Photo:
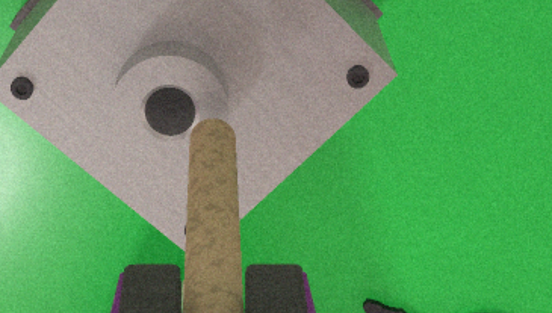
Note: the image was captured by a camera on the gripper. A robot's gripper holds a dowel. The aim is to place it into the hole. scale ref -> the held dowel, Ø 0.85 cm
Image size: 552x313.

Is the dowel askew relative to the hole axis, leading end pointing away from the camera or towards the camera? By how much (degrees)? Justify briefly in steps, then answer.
If it were straight, the dowel would be seen about 24° from end-on
It's seen about 25° from end-on
Its rear end leans 25 - 24 = 1° away from the camera, so its leading end points towards the camera
Answer: towards, 1°
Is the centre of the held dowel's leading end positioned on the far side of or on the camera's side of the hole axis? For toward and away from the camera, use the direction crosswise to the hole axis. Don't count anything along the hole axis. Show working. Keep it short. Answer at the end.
Leading end at (212, 138), hole at (169, 113)
Gap along the axis ≈ 8.3 mm
Pushed straight in, it lands at (213, 120)
Its miss has a component of 3.1 px away from the camera
Scale that way ≈ 4.94 px/mm
Offset = 3.1 / 4.94 = 0.6 mm
Answer: far side
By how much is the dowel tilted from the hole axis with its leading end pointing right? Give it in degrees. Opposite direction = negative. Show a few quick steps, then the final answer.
Leading end at (212, 138)
50 mm back along its center line: (213, 290)
If it were straight, that would be at (206, 281)
The difference has a component of 7.3 px right
At about 6.97 px/mm, that's 7.3 / 6.97 = 1.0 mm
Its rear end leans asin(1.0 / 50) = 1° that way, so its leading end points left
Answer: -1
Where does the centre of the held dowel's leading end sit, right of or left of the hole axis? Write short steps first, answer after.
Leading end at (212, 138), hole at (169, 113)
Gap along the axis ≈ 8.3 mm
Pushed straight in, it lands at (213, 120)
Its miss has a component of 44.0 px right
Scale that way ≈ 5.24 px/mm
Offset = 44.0 / 5.24 = 8.4 mm
Answer: right
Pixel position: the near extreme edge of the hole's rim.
(171, 89)
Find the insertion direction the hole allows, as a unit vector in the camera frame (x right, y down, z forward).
[0.02, -0.57, 0.82]
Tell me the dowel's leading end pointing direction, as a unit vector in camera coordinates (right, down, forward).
[0.00, -0.60, 0.80]
